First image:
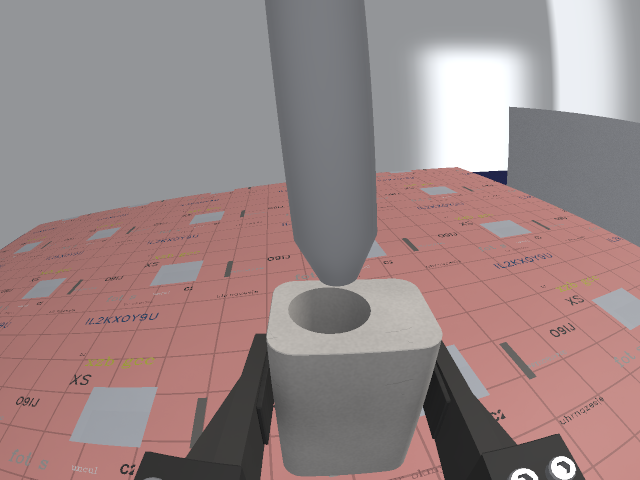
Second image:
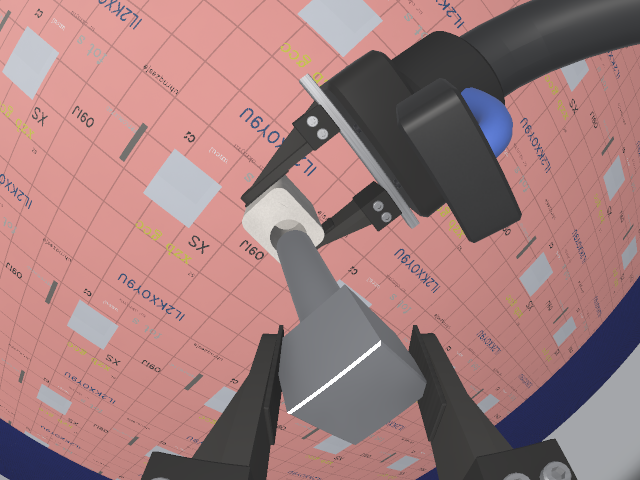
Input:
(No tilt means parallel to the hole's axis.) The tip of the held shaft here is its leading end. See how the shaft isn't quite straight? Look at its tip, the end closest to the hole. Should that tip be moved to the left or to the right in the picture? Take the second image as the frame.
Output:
Right
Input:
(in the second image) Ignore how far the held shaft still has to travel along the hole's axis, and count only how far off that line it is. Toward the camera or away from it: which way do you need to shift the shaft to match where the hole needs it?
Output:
Away
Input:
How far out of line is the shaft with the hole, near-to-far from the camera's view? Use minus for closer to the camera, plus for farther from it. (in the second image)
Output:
-2.6 mm
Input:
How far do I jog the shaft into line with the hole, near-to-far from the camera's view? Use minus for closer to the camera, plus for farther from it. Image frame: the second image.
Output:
+2.6 mm
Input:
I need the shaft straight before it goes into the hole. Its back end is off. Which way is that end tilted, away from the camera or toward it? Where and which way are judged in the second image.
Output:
Away from the camera.
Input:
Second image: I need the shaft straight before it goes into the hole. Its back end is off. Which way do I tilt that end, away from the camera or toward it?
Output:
Toward the camera.
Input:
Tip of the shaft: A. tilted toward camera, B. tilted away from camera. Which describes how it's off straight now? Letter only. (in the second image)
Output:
A
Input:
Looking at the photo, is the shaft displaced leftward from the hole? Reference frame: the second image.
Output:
No
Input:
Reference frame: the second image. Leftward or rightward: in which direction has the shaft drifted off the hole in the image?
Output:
Rightward
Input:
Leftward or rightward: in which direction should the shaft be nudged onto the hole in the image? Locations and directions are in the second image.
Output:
Leftward
